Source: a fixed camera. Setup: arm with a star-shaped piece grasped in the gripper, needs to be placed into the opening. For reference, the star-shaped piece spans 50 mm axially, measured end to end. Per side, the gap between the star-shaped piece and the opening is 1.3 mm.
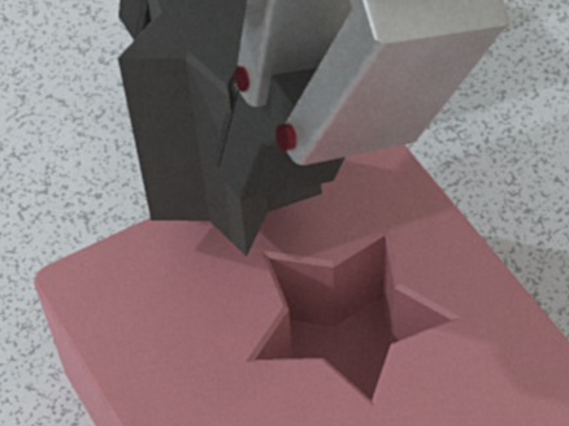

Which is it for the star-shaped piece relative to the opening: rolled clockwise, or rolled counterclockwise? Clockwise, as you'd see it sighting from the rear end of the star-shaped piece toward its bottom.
Clockwise
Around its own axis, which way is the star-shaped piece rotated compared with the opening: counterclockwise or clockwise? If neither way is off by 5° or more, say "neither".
neither
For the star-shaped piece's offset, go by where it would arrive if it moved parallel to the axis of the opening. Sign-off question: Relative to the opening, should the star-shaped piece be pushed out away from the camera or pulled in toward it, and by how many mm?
In toward the camera, 29.5 mm
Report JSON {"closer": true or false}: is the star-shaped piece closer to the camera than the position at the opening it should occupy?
{"closer": false}
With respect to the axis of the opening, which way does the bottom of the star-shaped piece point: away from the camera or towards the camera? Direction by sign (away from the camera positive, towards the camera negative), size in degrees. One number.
0
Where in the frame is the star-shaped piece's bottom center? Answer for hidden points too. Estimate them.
(233, 188)
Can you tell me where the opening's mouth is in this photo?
(346, 310)
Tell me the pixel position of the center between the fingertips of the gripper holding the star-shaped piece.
(223, 95)
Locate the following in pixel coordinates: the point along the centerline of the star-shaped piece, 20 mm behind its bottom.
(225, 125)
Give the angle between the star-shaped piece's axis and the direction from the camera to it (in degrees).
39
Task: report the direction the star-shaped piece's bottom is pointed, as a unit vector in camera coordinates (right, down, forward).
[-0.01, 0.54, 0.84]
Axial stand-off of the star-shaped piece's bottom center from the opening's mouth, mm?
5.6 mm
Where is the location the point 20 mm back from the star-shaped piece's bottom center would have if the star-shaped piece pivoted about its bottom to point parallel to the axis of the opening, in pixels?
(225, 125)
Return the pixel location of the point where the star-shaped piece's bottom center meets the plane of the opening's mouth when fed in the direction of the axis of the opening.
(235, 205)
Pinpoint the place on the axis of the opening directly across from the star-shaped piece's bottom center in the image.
(346, 294)
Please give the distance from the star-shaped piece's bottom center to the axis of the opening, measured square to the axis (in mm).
36.8
